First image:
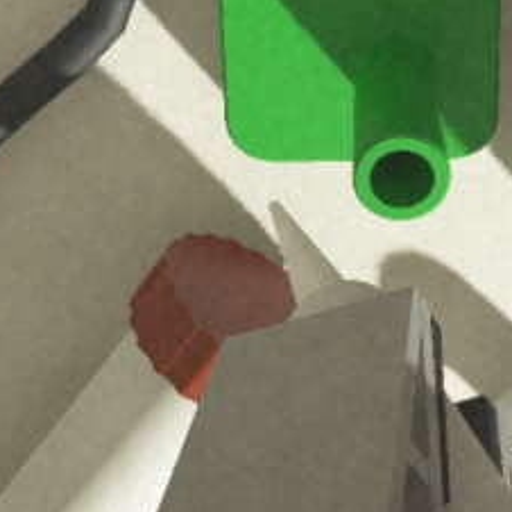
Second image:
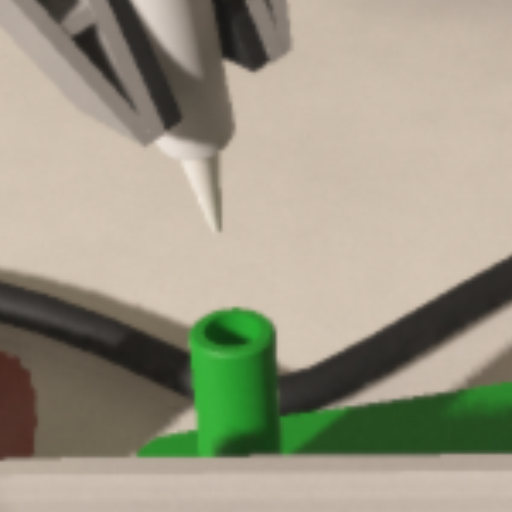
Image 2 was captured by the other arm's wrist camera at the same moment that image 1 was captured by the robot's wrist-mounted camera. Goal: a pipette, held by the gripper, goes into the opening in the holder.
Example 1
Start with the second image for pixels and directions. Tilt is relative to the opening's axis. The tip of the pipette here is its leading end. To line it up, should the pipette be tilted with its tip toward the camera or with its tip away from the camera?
Tilt it 21° with its tip toward the camera.
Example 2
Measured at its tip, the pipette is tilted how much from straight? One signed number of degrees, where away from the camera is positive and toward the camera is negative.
+21°
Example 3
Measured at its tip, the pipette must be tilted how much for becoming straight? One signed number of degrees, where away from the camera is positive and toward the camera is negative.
-21°
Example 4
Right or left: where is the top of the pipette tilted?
left
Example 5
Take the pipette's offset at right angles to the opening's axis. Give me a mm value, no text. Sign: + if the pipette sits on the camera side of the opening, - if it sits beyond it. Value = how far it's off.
-12.2
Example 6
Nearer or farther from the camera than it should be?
farther
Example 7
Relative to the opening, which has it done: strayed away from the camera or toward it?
away
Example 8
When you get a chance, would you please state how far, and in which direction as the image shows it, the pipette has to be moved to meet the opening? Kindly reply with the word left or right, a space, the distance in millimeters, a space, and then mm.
right 1.0 mm
